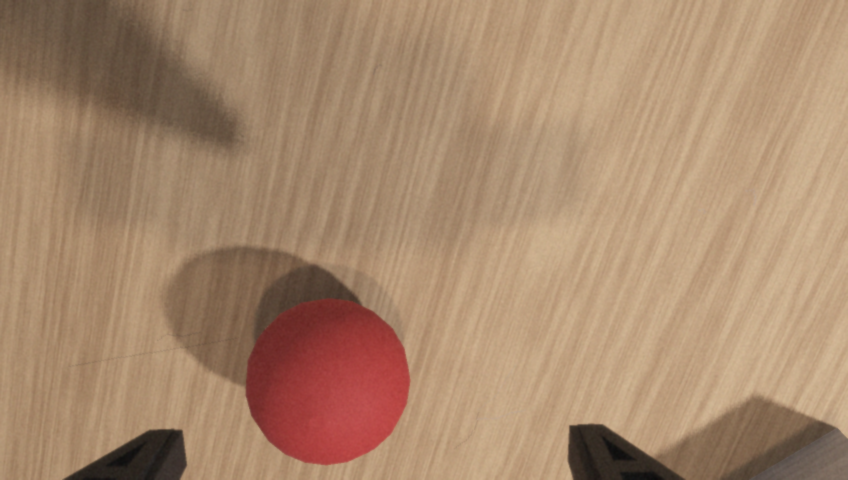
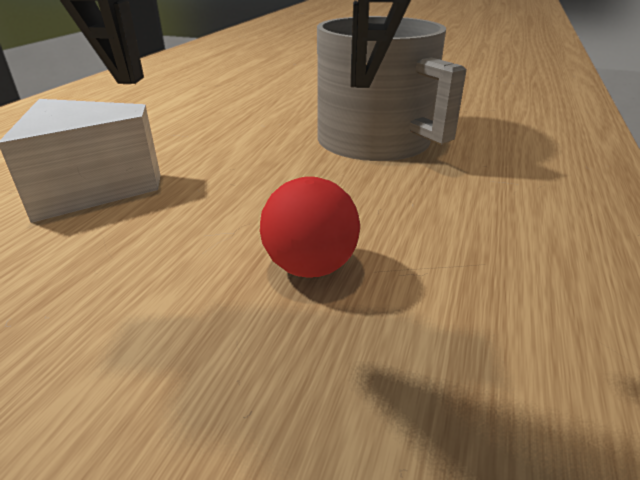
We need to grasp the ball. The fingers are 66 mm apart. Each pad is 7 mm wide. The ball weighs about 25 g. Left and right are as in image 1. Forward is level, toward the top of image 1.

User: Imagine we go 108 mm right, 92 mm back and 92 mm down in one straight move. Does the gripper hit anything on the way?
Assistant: Yes.
